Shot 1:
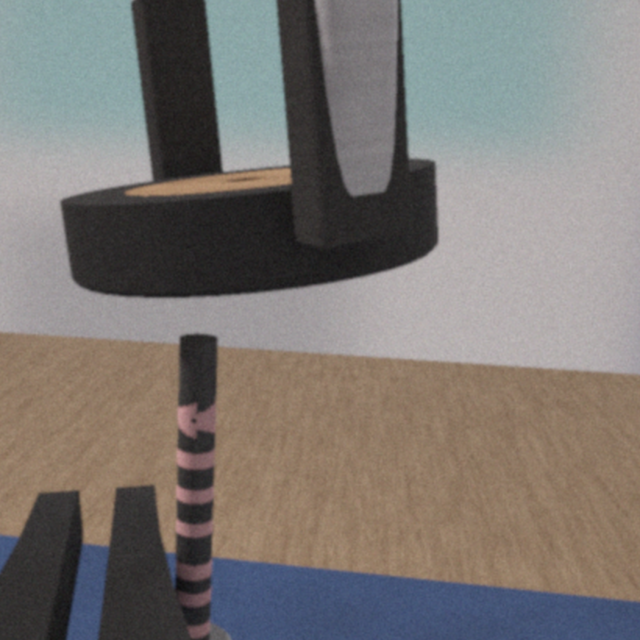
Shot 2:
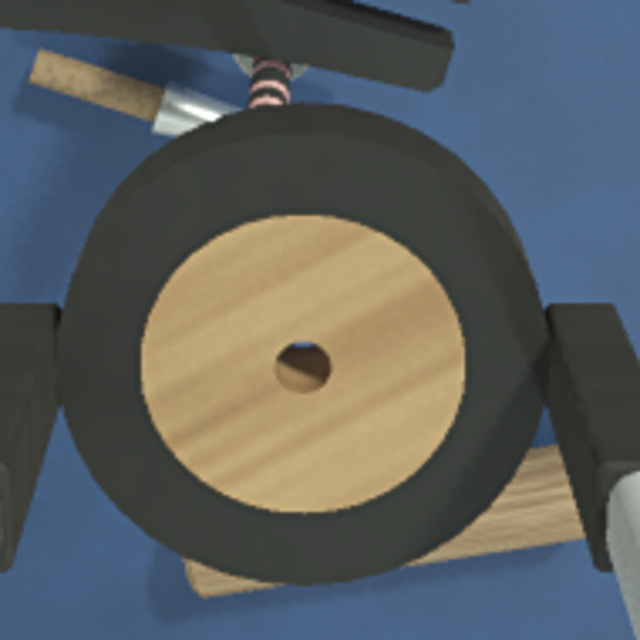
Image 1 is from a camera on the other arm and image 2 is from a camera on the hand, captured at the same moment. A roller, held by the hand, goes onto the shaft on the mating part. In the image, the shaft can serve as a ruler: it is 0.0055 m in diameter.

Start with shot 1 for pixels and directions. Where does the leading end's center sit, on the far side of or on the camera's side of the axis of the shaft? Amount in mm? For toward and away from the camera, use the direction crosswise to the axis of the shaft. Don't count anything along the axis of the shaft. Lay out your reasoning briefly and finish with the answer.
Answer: Shot 1: leading end at (253, 259), shaft at (198, 337)
Shot 2: leading end at (303, 322), shaft at (258, 201)
Let g be the gap along the axis, d the offset away from shot 1's camera, and s the offset to the right in shot 1
s ≈ 7.5 mm
In shot 1 it looks 11.8 mm out along the axis: 0.97 g + 0.22 d - 0.01 s = 11.8
In shot 2 it looks 6.4 mm across the axis (right is positive): 0.97 d - 0.25 s = 6.4
Solving: g = 10.3 mm, d = 8.5 mm
So: far side, 8.5 mm
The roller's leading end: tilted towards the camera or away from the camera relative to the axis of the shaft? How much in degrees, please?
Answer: away, 1°
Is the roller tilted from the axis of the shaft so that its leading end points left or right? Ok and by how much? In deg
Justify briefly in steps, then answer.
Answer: Leading end at (253, 259)
10 mm back along its center line: (246, 190)
If it were straight, that would be at (256, 190)
The difference has a component of 9.2 px left
At about 6.91 px/mm, that's 9.2 / 6.91 = 1.3 mm
Its rear end leans asin(1.3 / 10) = 7° that way, so its leading end points right
So: right, 7°
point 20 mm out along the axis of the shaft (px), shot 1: (201, 193)
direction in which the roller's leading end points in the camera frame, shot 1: [0.10, 0.96, 0.26]
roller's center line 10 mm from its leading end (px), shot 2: (303, 360)
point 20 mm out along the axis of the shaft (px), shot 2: (249, 290)
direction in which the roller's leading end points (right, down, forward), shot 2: [0.00, -0.25, 0.97]
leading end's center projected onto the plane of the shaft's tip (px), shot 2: (305, 276)
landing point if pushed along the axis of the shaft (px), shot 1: (250, 326)
